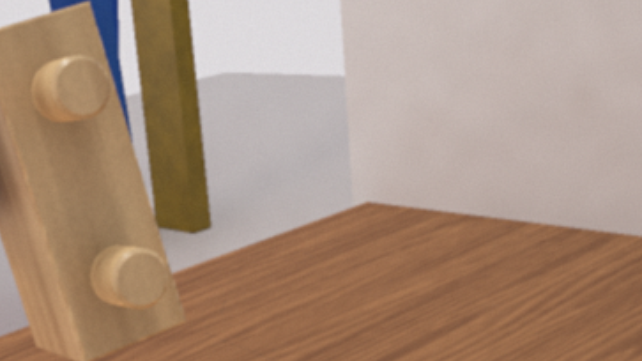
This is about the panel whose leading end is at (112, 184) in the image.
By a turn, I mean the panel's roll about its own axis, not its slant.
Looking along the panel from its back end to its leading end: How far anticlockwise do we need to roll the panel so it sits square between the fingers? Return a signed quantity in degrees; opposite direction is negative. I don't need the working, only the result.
7.4

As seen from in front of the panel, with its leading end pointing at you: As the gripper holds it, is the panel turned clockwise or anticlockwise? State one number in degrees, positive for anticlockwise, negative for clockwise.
7.4

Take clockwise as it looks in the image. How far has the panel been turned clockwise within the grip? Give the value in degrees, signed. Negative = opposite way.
-7.4
